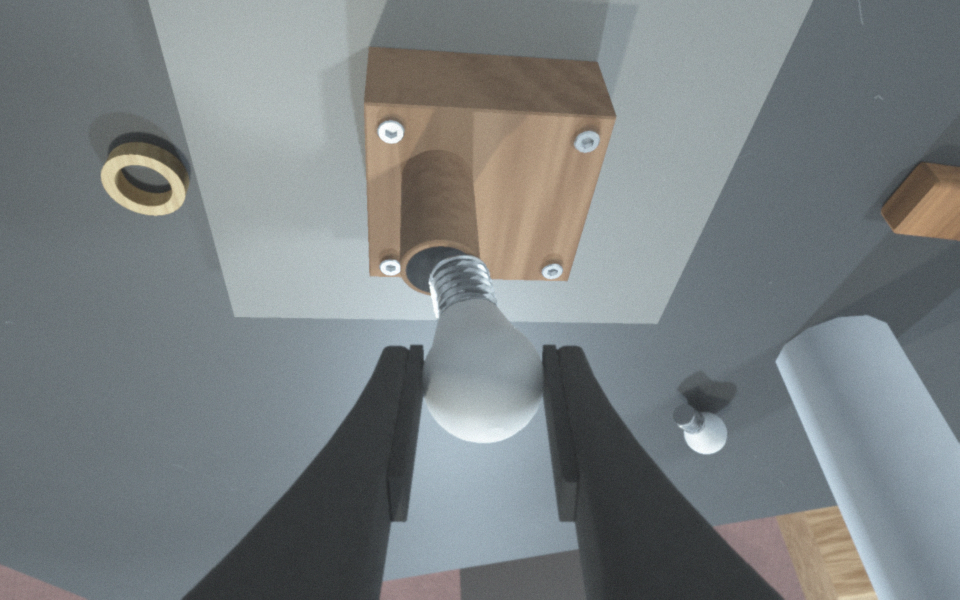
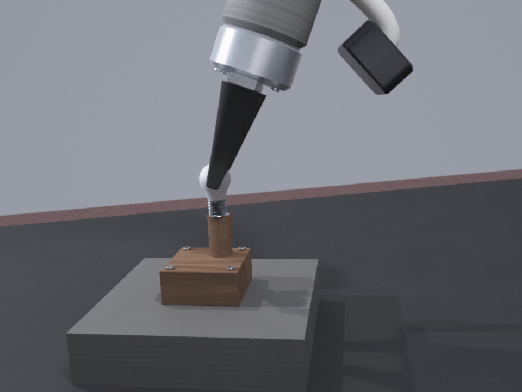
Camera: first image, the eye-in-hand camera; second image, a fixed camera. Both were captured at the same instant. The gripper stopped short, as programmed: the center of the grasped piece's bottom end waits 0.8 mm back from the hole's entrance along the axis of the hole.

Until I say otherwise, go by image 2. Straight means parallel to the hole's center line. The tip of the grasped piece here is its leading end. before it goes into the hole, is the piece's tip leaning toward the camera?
no
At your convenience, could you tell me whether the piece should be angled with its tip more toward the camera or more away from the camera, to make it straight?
Toward
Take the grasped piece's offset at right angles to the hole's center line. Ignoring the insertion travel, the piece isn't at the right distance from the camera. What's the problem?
It's too close to the camera.
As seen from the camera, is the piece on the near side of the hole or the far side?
near
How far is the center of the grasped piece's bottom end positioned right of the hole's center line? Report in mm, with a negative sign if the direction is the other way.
-1
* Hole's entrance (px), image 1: (440,270)
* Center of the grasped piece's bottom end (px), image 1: (458,274)
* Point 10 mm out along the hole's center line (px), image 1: (441,309)
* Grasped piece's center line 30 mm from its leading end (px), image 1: (488,403)
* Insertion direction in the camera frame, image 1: [-0.07, -0.75, 0.65]
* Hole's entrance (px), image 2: (218,214)
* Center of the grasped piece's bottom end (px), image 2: (217,214)
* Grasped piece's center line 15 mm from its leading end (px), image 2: (216,193)
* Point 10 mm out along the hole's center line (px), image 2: (218,200)
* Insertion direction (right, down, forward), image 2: [0.04, 0.98, 0.21]
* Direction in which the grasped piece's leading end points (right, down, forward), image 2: [0.04, 0.94, 0.33]
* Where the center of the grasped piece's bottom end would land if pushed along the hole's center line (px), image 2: (217,215)
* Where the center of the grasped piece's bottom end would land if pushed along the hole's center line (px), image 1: (458,271)
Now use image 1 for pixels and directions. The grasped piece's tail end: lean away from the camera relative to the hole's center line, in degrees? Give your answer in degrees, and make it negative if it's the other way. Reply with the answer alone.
0
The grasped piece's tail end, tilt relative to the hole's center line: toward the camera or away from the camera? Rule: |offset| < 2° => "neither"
neither
